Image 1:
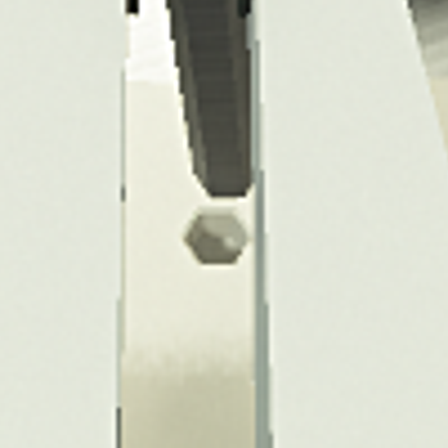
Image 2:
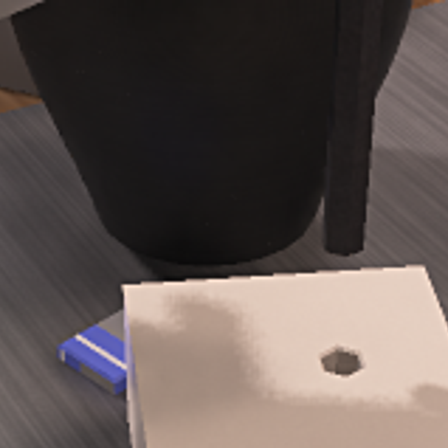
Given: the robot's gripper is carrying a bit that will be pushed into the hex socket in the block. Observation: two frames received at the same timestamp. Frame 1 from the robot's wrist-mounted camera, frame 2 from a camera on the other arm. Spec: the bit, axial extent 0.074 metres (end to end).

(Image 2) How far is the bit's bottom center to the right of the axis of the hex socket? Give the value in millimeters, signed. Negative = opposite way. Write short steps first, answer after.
Bottom at (342,248), hex socket at (341,360)
Gap along the axis ≈ 21.3 mm
Pushed straight in, it lands at (331,361)
Its miss has a component of 10.0 px to the left
Scale that way ≈ 6.03 px/mm
Offset = 10.0 / 6.03 = 1.7 mm
Answer: -1.7
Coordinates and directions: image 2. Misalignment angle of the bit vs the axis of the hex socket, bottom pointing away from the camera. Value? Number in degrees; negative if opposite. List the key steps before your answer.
Bottom at (342,248)
30 mm back along its center line: (355,48)
If it were straight, that would be at (360,57)
The difference has a component of 9.1 px further from the camera
At about 3.36 px/mm, that's 9.1 / 3.36 = 2.7 mm
Its tail end leans asin(2.7 / 30) = 5° that way, so its bottom points nearer to the camera
Answer: -5
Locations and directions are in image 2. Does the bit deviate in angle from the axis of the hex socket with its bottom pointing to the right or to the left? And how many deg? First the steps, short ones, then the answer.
Bottom at (342,248)
30 mm back along its center line: (355,48)
If it were straight, that would be at (360,57)
The difference has a component of 5.8 px to the left
At about 7.21 px/mm, that's 5.8 / 7.21 = 0.8 mm
Its tail end leans asin(0.8 / 30) = 2° that way, so its bottom points to the right
Answer: Right, 2°
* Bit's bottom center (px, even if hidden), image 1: (227,173)
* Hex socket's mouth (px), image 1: (217,236)
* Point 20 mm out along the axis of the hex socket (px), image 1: (225,163)
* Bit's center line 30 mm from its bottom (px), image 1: (210,27)
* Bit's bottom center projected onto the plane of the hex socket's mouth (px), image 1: (218,250)
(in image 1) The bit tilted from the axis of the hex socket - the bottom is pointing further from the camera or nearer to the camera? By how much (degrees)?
Further, 1°
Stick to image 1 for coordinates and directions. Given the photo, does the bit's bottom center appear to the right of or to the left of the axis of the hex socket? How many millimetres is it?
Right, 0.3 mm
